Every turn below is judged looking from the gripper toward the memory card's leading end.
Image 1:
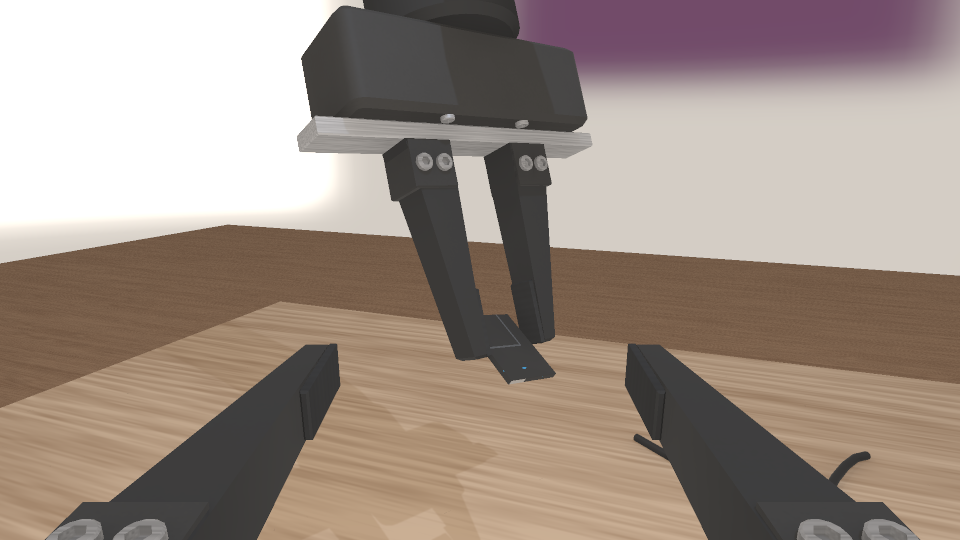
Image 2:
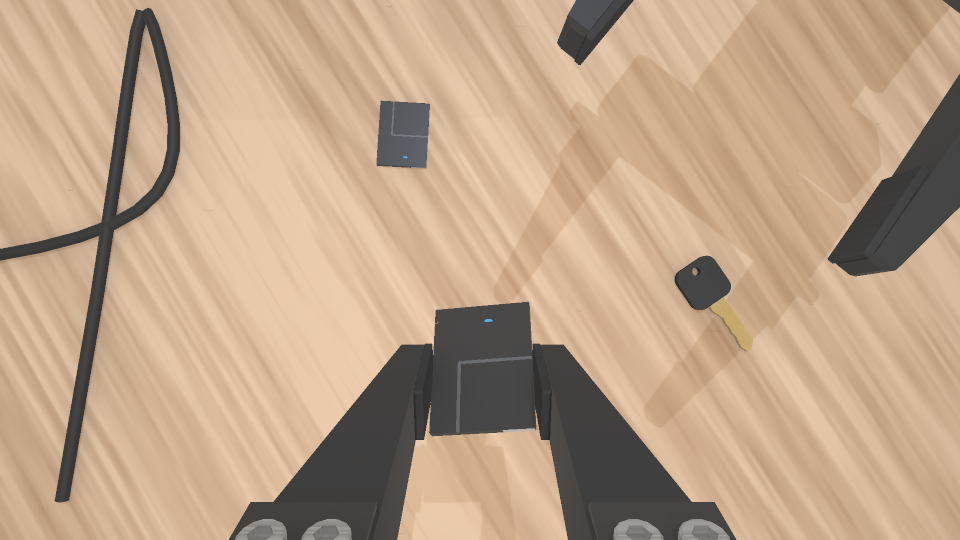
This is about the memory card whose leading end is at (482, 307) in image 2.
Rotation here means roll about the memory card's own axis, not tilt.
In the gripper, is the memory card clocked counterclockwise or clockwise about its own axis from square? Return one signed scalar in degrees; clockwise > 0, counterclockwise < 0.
-10
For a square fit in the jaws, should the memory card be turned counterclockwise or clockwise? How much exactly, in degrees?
Clockwise, 10 degrees
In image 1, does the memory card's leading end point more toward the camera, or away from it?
Toward
